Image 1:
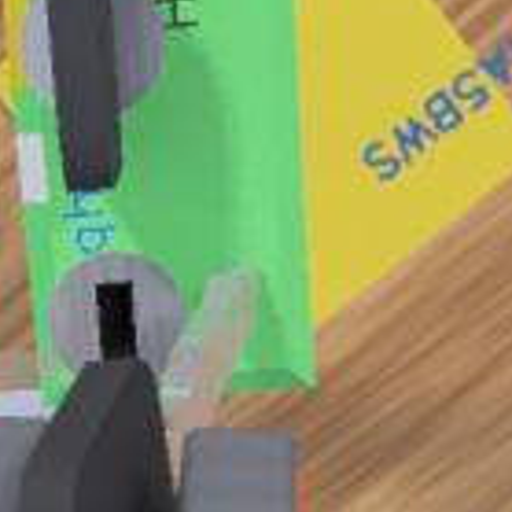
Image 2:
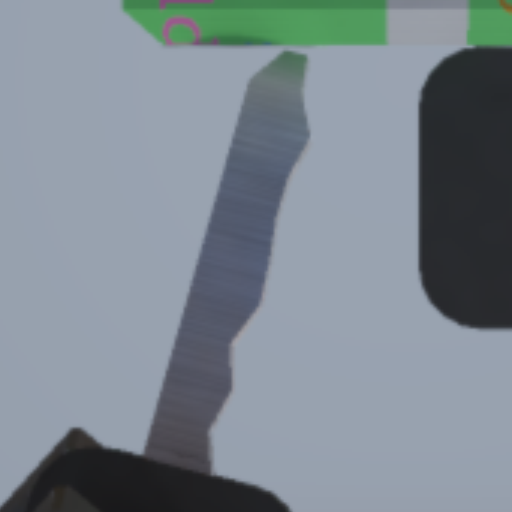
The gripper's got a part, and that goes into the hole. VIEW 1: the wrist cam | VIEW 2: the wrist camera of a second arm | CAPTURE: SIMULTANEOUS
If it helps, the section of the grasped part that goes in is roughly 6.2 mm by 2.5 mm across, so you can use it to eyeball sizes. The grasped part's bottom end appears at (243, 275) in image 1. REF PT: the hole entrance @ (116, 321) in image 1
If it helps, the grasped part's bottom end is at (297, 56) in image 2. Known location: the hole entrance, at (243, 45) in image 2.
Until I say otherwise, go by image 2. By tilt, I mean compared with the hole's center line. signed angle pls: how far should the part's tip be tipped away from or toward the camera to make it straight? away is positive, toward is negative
-12.6°
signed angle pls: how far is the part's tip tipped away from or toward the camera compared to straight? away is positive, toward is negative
+12.6°
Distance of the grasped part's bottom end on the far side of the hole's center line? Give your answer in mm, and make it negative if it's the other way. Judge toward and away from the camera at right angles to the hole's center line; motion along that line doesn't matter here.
11
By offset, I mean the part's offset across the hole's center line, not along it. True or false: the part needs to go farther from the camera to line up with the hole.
False
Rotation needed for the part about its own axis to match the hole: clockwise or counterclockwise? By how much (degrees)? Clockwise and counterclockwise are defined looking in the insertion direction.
Clockwise, 1.9 deg
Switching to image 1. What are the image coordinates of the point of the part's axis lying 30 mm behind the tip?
(159, 446)
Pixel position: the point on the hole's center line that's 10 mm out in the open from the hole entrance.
(110, 343)
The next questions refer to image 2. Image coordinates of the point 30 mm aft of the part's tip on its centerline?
(195, 423)
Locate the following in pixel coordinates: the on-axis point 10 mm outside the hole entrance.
(244, 180)
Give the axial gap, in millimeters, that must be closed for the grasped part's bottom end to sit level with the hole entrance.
1 mm
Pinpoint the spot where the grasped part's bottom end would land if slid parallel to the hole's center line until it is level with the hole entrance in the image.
(297, 45)
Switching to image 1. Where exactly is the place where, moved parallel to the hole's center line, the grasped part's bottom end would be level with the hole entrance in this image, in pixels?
(243, 273)
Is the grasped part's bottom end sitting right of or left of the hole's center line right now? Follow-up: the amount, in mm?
Right, 11 mm
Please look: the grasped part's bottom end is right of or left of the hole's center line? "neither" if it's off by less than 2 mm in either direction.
Right
